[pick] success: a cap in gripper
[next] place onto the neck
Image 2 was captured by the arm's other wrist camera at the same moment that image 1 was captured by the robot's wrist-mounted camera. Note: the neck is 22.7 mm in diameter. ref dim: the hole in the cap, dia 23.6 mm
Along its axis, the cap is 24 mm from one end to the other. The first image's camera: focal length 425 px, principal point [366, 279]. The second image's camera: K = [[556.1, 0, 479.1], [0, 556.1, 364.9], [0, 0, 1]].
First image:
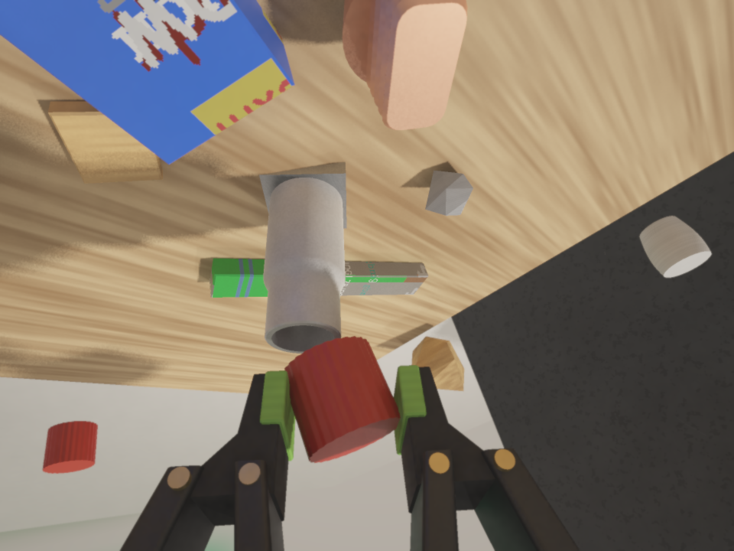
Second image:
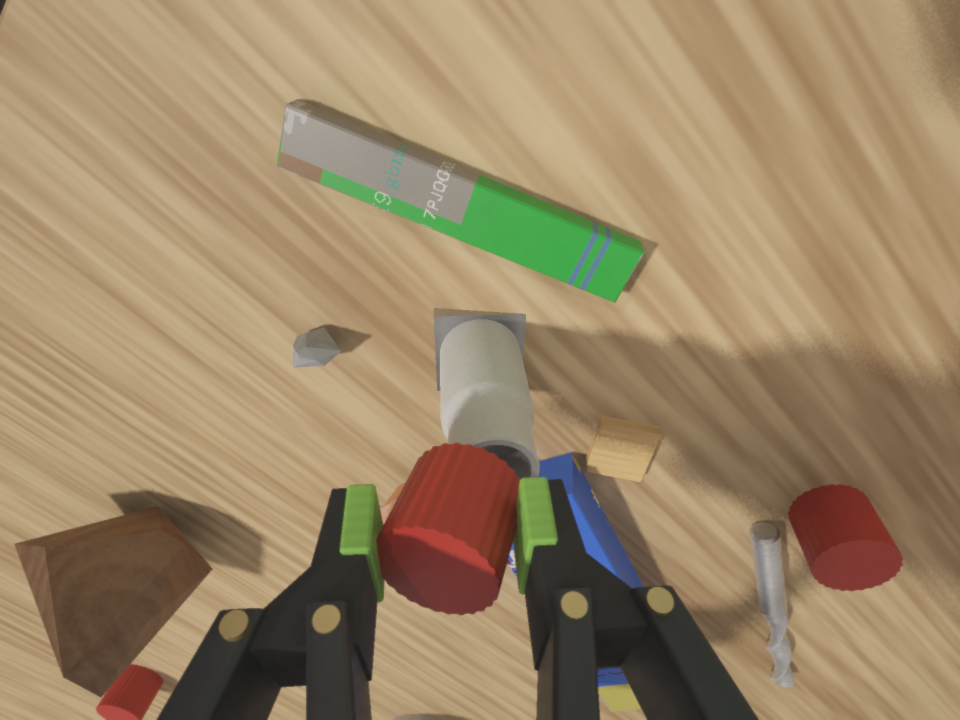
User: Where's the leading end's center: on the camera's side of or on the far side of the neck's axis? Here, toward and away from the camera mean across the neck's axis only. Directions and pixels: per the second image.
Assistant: Camera's side

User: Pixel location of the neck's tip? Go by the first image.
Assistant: [303, 339]

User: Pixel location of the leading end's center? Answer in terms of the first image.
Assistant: [326, 361]

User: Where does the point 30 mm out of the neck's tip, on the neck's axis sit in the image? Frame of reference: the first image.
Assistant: [300, 444]

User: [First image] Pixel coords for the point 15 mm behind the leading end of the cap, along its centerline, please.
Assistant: [345, 408]

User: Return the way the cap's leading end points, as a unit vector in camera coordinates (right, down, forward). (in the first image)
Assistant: [-0.38, -0.79, 0.49]

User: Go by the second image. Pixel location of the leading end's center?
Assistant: [468, 486]

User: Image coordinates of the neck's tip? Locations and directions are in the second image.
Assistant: [494, 472]

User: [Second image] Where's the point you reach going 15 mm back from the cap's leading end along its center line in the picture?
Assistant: [448, 536]

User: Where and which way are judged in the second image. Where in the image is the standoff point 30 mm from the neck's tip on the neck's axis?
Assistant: [507, 578]

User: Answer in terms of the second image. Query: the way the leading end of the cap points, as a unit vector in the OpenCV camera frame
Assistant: [0.26, -0.54, 0.80]

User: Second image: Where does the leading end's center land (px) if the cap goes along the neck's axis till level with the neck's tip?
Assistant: [466, 467]

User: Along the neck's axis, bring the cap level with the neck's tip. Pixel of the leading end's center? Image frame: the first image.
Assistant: [326, 341]

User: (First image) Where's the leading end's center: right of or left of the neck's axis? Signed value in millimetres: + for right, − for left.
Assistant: 7.0
